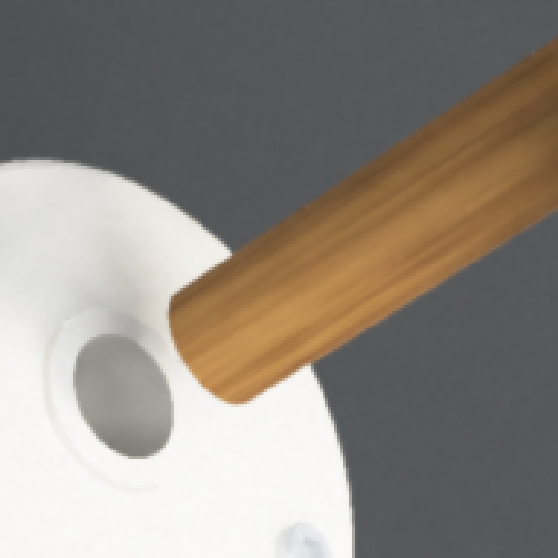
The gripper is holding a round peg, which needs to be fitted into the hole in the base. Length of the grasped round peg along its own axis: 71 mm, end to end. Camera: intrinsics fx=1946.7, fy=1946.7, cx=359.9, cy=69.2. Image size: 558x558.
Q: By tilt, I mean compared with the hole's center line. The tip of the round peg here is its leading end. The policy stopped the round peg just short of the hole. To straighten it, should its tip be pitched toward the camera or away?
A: Its tip should be pitched away from the camera.
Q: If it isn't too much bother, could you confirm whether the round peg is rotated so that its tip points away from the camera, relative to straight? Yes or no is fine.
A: No
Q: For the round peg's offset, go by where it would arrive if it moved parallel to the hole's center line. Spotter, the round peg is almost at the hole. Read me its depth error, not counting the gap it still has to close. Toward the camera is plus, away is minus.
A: +1 mm
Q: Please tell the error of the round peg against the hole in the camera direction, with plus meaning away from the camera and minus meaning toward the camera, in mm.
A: -1 mm
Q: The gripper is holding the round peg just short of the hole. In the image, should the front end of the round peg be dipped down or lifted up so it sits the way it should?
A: up
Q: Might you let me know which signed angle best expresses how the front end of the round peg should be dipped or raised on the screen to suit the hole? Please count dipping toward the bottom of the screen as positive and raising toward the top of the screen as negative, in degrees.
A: -4°
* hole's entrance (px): [125, 396]
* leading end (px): [213, 346]
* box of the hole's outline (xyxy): [73, 334, 174, 459]
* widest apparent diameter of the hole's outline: 133 px
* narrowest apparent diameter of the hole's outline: 92 px
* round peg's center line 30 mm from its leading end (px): [498, 161]
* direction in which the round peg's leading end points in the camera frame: [-0.76, 0.53, 0.37]
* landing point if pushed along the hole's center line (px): [114, 400]
